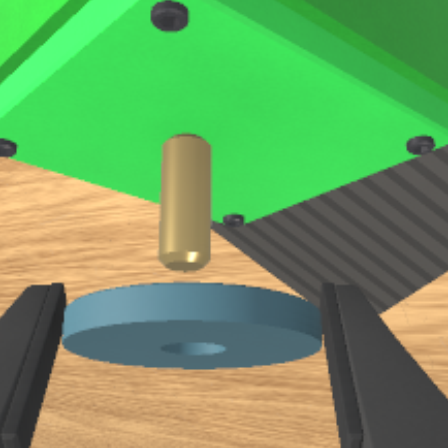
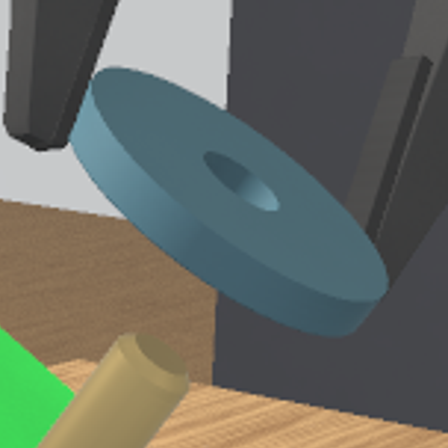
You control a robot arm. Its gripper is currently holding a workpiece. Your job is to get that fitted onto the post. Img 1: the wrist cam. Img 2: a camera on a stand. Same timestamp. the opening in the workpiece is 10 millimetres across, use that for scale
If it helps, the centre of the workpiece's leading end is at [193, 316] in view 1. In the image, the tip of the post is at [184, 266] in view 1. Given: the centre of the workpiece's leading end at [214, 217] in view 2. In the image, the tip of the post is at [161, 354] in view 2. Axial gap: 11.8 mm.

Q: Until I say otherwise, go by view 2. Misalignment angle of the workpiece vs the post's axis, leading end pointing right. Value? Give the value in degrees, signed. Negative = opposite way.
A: 0
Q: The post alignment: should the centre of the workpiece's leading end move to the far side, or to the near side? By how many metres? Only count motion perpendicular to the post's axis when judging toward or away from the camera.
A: Near side, 0.0118 m
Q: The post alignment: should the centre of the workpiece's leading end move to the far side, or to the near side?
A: Near side
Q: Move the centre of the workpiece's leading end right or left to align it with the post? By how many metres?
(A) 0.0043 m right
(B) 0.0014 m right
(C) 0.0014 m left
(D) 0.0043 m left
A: A
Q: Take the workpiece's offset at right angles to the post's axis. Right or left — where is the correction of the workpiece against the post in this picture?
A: Right
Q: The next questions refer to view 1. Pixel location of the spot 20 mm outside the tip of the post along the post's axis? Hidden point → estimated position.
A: [181, 380]
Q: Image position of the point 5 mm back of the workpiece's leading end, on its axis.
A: [193, 348]
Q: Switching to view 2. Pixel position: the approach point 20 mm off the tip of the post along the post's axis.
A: [270, 209]
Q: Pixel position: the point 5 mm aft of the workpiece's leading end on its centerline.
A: [240, 182]
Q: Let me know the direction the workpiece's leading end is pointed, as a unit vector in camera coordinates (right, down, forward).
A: [-0.56, 0.76, 0.32]
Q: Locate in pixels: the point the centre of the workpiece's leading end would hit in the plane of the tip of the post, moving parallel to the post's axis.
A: [153, 299]
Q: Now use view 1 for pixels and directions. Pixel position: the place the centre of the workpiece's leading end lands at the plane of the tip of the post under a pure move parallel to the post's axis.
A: [195, 244]
